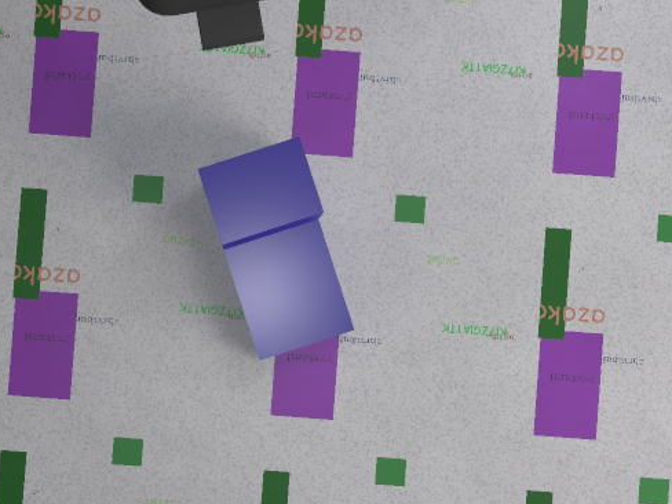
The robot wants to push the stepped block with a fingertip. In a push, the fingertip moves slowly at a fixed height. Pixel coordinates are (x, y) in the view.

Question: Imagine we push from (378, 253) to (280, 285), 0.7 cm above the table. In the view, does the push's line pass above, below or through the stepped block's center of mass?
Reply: Below it

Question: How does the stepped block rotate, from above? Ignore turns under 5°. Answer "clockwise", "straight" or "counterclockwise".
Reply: clockwise
